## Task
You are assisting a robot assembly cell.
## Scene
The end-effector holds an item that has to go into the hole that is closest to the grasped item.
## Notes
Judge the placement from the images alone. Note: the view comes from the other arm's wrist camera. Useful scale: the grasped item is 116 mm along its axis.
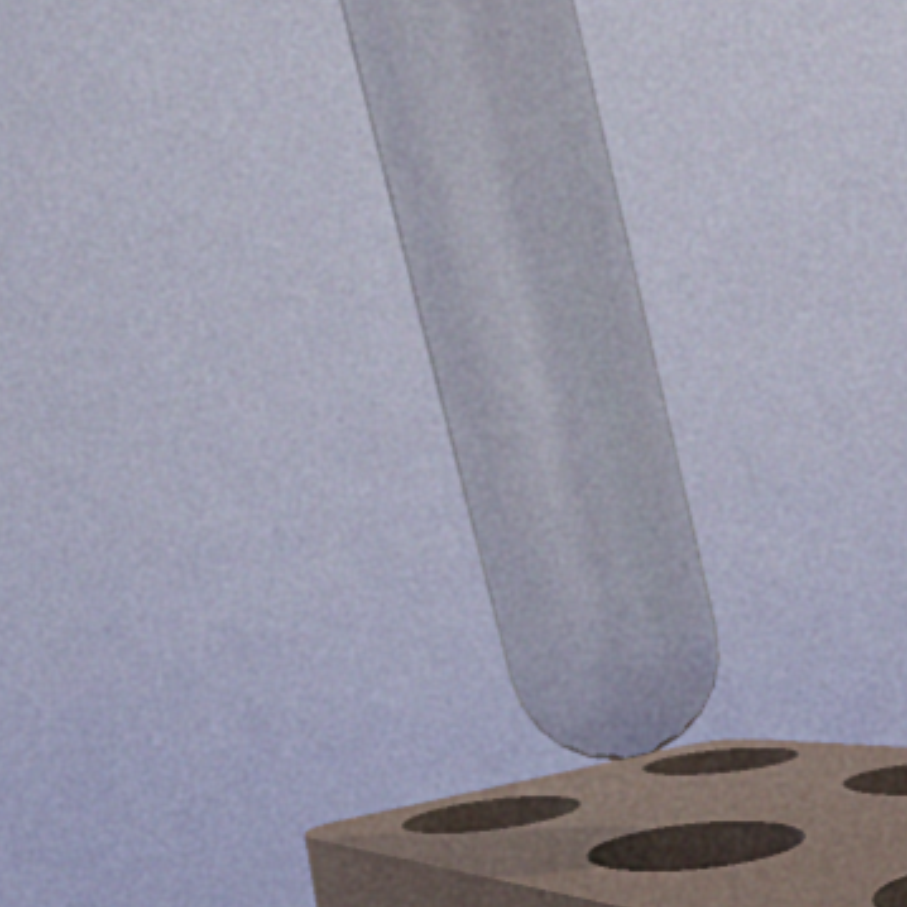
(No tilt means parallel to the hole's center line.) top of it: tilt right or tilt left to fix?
right
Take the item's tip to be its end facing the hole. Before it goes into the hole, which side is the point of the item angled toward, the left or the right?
It's angled toward the right.
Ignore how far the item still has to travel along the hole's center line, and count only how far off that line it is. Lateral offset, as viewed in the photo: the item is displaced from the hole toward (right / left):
Left
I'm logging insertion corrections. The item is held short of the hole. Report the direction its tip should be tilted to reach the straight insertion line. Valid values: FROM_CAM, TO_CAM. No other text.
FROM_CAM
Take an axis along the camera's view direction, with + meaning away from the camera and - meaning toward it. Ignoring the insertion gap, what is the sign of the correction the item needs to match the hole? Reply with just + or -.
-
